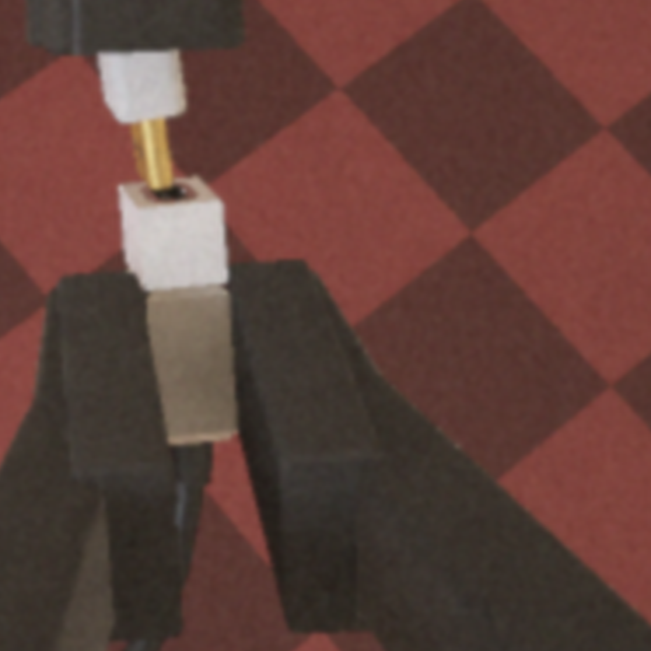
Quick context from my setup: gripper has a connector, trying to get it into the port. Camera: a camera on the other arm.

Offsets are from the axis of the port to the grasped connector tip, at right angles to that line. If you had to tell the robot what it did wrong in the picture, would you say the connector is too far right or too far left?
I'd say it's too far left.

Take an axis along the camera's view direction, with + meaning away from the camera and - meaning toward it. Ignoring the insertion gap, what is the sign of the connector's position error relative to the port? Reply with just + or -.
-

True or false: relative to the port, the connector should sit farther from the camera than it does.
True

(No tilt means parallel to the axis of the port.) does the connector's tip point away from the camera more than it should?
yes

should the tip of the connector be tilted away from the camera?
no

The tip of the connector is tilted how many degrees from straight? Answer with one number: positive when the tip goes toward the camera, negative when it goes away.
-4°

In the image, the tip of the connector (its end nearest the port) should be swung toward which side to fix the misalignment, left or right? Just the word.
left

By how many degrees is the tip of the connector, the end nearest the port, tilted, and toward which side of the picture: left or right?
3° to the right

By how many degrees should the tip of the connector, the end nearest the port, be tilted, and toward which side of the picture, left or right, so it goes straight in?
3° to the left
